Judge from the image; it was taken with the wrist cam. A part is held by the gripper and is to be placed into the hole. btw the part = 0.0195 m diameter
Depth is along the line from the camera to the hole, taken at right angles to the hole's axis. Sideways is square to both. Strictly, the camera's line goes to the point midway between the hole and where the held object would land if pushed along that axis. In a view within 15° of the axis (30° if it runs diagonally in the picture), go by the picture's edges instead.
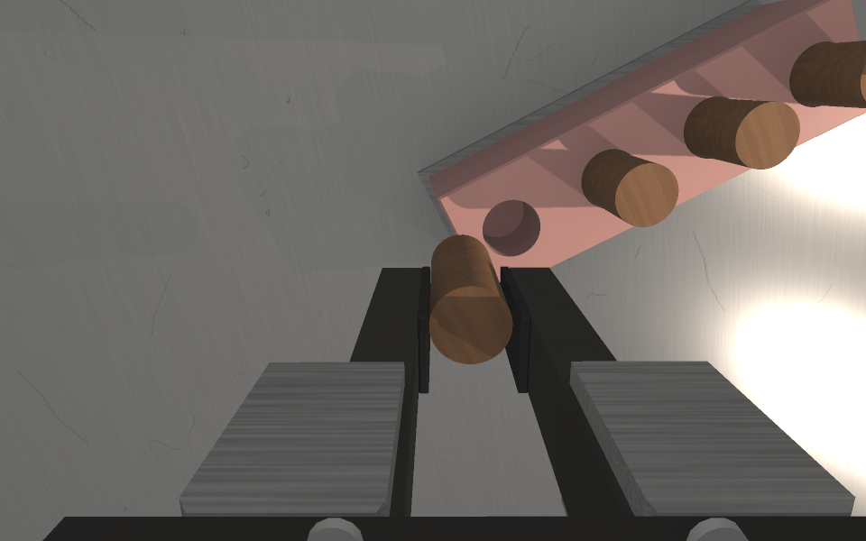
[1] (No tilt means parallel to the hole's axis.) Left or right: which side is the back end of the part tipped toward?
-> Left

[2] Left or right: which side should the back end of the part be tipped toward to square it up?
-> Right

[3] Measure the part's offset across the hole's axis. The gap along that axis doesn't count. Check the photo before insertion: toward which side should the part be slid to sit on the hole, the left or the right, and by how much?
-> The right, 20.8 mm

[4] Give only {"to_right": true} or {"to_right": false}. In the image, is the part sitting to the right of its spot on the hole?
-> {"to_right": false}

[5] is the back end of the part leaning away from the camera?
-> no
